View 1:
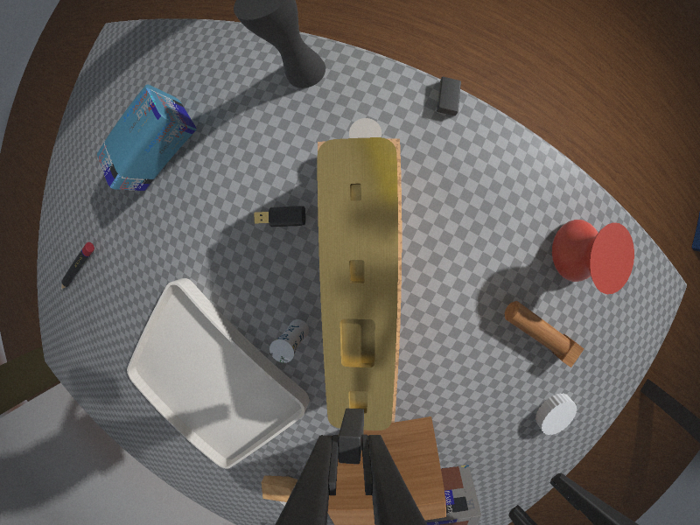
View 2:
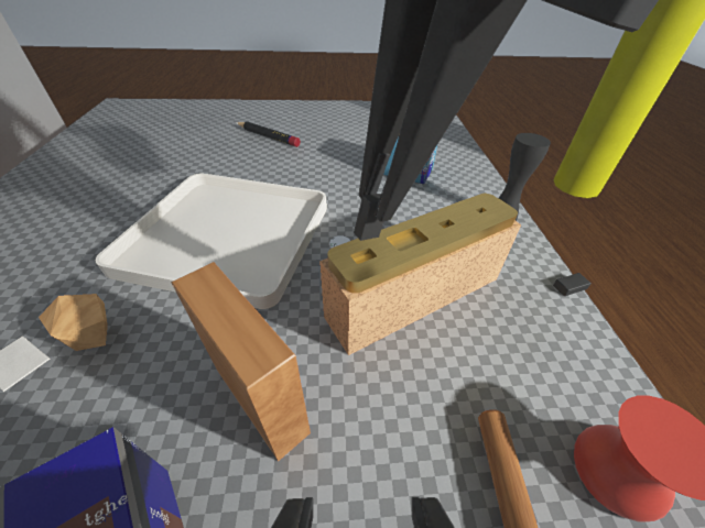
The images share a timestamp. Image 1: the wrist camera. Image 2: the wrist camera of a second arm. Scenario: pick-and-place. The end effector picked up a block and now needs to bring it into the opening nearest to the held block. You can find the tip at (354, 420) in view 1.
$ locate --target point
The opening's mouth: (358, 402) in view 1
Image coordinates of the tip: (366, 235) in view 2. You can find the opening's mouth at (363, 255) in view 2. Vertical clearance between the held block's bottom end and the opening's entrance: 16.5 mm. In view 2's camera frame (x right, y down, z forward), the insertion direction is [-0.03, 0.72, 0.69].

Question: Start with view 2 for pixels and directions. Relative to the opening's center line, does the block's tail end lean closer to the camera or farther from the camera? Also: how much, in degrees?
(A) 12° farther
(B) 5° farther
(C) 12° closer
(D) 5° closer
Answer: B
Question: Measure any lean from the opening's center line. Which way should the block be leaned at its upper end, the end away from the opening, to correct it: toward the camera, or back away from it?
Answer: Toward the camera
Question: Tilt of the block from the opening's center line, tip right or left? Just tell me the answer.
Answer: Left
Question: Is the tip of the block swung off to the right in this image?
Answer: No.
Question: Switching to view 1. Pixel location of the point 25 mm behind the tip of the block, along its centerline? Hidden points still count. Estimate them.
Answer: (349, 449)
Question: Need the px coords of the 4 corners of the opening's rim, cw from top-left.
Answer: (348, 390), (367, 391), (367, 413), (349, 412)
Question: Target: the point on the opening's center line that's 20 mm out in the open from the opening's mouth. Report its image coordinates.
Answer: (353, 426)
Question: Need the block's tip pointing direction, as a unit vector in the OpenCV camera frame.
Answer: [0.10, 0.04, 0.99]
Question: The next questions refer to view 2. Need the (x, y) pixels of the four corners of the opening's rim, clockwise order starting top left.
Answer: (349, 255), (369, 247), (377, 256), (357, 264)
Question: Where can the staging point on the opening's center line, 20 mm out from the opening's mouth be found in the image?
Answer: (365, 231)
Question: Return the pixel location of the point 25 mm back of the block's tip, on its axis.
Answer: (376, 199)
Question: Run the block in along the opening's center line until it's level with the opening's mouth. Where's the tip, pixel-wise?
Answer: (365, 255)
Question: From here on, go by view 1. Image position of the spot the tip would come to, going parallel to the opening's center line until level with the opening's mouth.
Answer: (358, 401)
